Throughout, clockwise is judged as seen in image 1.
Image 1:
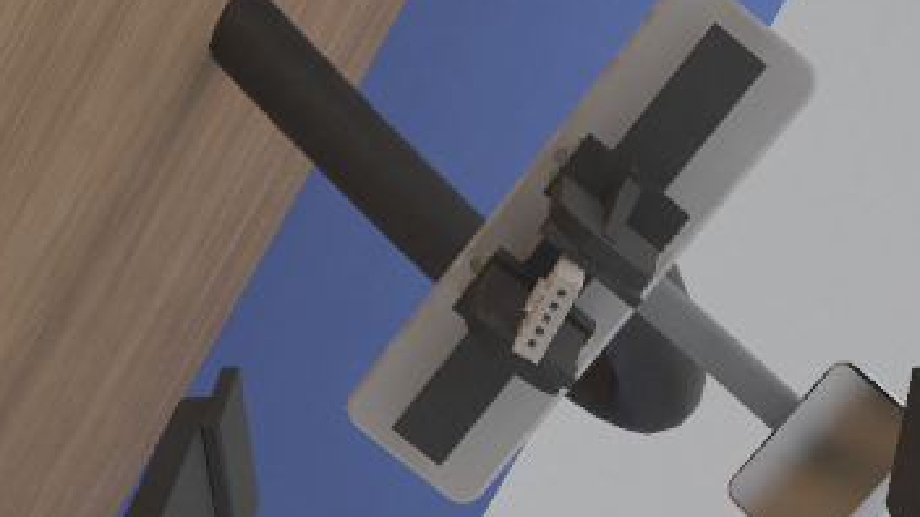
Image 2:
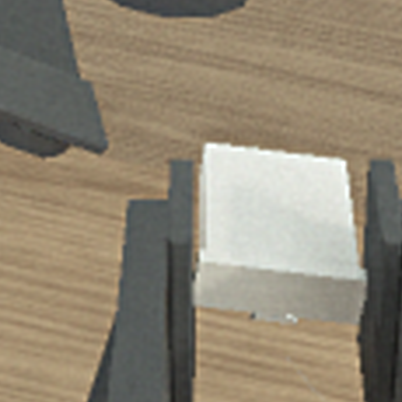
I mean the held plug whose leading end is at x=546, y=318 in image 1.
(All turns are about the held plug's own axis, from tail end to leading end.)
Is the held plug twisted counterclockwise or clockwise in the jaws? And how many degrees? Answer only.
9° counterclockwise

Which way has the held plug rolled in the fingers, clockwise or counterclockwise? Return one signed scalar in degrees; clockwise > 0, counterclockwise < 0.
-9
